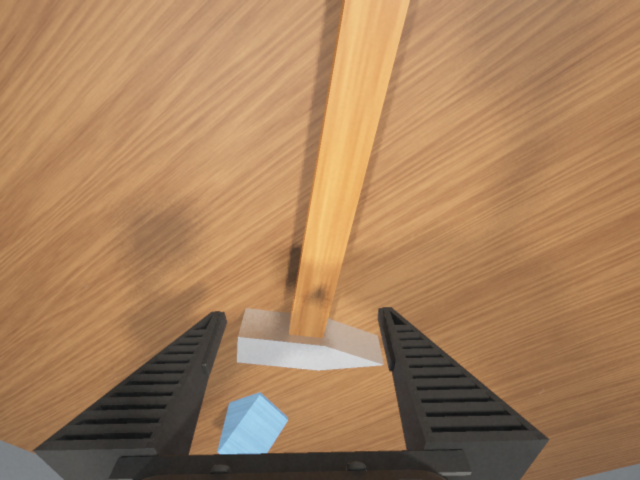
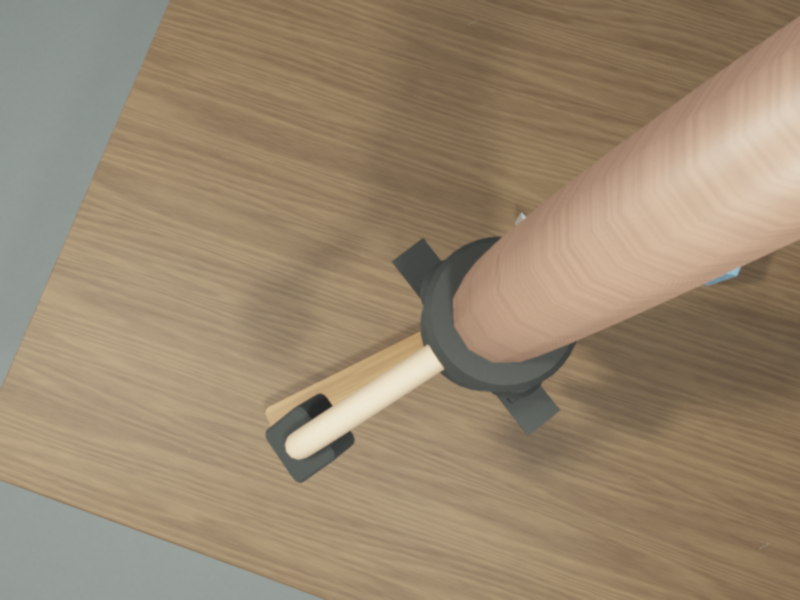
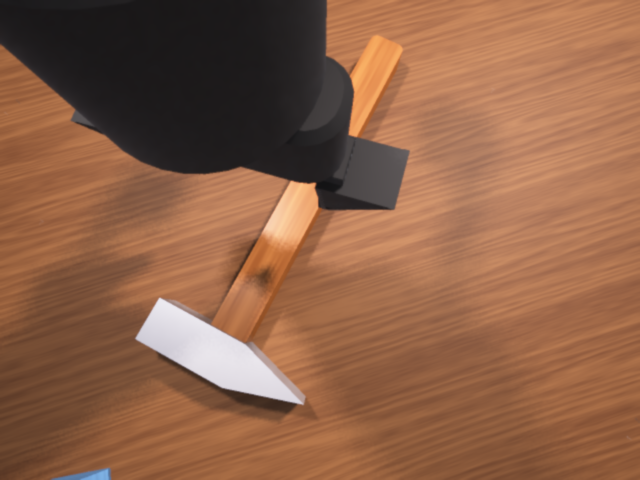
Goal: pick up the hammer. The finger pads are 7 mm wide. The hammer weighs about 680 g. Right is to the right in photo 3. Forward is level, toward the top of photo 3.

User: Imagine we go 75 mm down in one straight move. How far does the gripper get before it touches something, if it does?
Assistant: All the way
